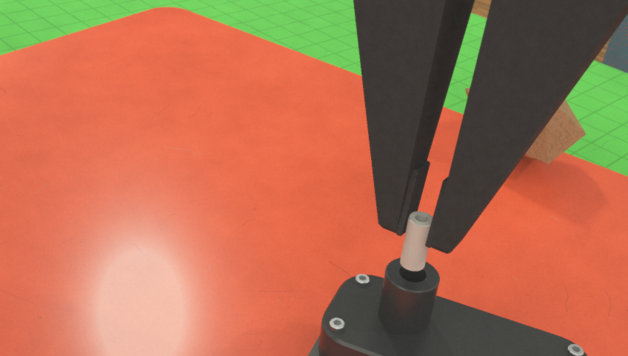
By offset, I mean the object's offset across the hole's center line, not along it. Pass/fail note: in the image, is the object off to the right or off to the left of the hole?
Off to the left

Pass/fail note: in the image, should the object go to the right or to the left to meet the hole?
To the right
